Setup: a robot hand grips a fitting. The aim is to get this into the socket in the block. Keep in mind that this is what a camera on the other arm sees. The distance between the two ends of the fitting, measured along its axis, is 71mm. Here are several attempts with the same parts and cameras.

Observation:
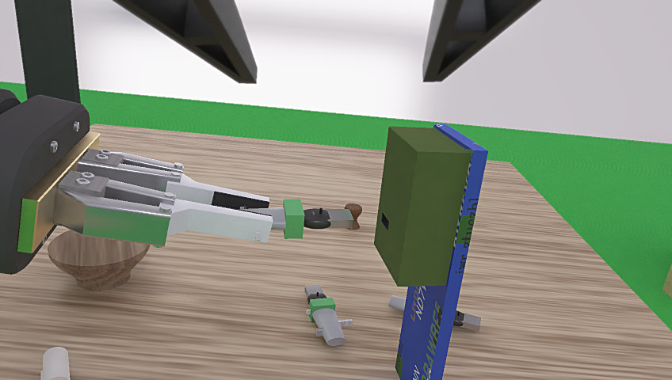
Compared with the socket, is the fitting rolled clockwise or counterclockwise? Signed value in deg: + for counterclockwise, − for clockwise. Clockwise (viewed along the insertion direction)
-5
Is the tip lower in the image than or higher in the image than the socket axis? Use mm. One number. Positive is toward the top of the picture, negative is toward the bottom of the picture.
1.8
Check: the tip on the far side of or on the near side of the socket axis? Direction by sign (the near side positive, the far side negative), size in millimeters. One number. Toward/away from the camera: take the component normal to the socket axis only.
1.9
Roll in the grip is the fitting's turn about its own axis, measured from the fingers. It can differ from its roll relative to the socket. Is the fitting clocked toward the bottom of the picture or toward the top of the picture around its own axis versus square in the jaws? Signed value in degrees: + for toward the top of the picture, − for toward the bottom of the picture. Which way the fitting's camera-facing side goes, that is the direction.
-5
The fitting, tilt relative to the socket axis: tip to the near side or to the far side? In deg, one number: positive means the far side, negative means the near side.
0

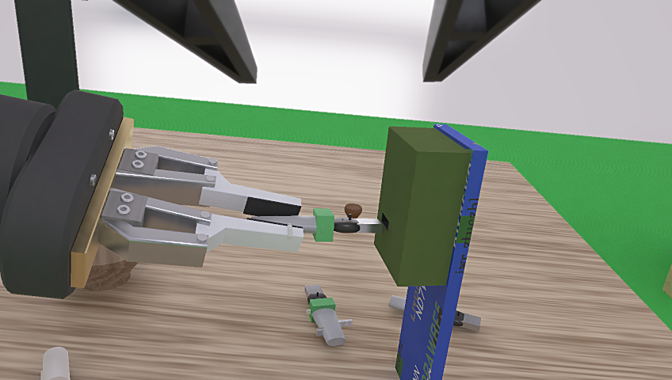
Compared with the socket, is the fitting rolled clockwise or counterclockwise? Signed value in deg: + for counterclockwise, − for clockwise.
11
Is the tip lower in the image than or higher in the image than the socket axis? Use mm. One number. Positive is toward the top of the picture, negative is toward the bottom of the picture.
-2.3
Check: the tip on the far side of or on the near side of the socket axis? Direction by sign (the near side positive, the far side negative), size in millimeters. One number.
-1.0
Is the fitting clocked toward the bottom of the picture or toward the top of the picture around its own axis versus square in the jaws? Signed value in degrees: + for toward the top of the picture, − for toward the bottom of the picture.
31
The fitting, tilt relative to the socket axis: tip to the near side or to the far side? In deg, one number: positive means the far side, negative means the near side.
-3

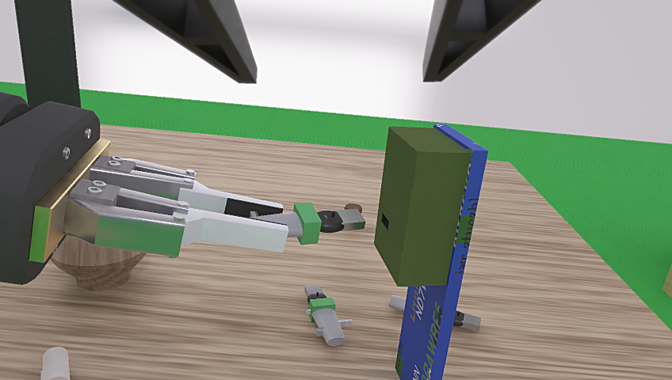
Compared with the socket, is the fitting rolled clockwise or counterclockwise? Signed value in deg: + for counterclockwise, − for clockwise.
-11
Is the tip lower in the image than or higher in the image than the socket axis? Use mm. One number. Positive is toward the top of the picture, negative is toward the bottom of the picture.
1.7
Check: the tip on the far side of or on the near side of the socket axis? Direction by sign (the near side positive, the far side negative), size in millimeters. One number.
-0.3
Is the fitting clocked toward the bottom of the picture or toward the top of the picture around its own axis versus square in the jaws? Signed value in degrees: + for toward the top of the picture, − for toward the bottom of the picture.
-12
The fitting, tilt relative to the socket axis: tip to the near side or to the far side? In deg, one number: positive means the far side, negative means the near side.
10

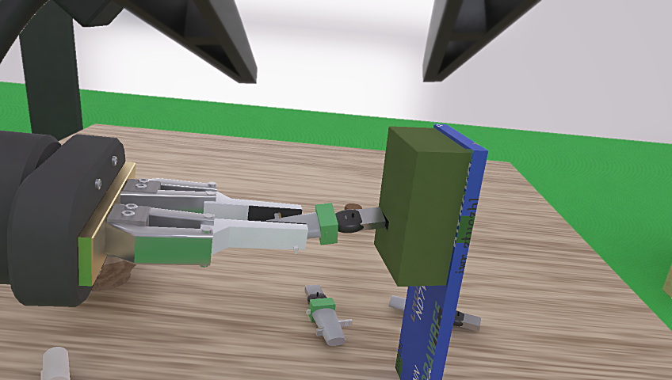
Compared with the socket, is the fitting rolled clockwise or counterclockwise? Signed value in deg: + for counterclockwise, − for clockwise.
-17
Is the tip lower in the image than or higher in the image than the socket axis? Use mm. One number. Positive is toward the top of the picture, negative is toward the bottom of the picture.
2.5
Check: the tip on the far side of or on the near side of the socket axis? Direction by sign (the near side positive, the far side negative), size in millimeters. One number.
-2.3
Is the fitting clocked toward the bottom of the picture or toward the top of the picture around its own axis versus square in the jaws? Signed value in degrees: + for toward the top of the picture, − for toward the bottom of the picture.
-17
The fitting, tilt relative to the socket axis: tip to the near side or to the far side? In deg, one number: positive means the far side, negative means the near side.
-3

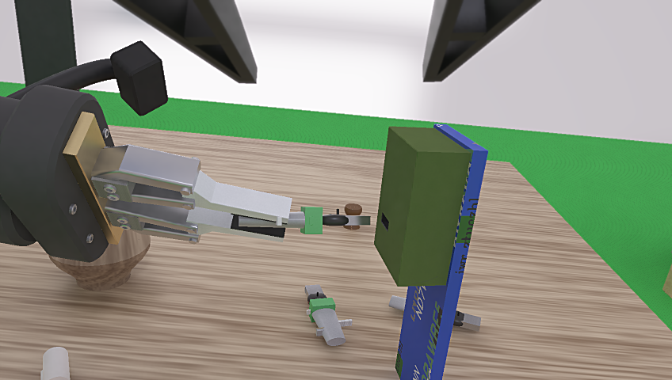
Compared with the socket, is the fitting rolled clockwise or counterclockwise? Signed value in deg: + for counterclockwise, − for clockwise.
23
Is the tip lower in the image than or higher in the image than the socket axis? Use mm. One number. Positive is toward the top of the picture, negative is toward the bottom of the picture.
0.9
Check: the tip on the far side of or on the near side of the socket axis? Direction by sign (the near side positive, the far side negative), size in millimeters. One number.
-3.4
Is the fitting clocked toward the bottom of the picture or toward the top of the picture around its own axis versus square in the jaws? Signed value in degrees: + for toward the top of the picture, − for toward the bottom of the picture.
-28
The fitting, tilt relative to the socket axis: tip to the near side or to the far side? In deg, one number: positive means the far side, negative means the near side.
0

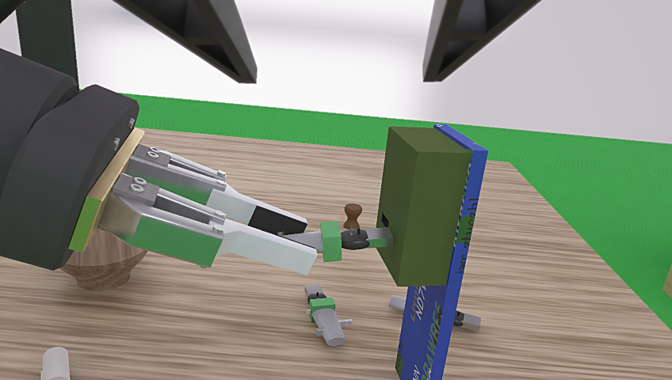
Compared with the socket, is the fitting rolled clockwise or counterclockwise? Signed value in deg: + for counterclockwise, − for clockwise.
0
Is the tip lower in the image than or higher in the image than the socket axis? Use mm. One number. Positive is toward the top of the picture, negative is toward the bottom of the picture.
-8.0
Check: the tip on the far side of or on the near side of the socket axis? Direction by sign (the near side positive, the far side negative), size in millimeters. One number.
13.4
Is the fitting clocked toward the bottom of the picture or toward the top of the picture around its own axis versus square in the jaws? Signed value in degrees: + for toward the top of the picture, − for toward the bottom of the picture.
0
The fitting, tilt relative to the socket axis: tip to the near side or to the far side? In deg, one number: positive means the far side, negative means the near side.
-8
